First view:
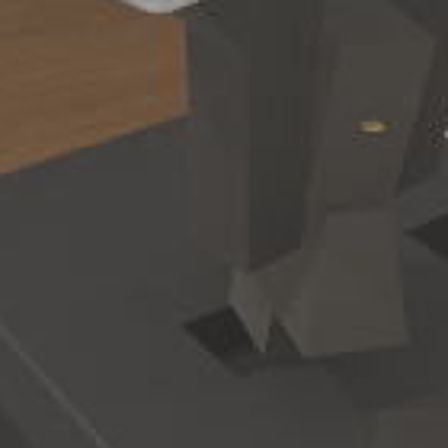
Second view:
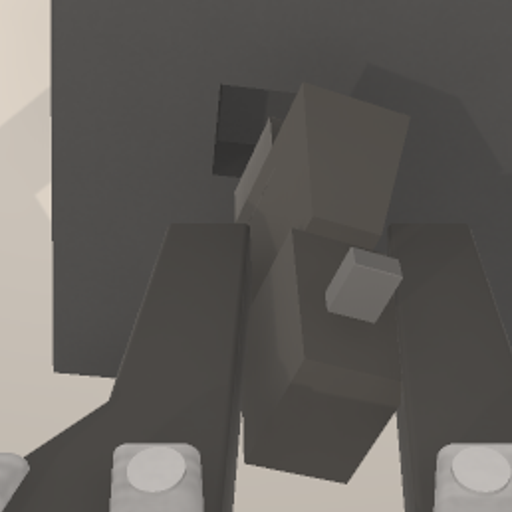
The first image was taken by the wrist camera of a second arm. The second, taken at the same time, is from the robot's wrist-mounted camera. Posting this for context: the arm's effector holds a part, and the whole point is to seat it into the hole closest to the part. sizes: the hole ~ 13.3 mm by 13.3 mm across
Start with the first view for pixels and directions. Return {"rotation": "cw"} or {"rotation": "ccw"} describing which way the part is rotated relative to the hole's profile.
{"rotation": "cw"}
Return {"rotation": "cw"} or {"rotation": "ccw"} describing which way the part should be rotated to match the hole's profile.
{"rotation": "ccw"}
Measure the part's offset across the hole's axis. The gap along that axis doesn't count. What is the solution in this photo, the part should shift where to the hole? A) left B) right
A
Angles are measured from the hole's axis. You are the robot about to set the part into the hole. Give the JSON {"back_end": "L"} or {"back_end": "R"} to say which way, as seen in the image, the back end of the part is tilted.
{"back_end": "R"}
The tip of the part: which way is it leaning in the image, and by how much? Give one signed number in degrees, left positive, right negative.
5.8°
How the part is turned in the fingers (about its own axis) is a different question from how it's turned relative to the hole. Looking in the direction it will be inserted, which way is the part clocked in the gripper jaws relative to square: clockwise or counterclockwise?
Clockwise
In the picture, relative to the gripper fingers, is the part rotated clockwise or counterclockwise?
It's rotated clockwise.
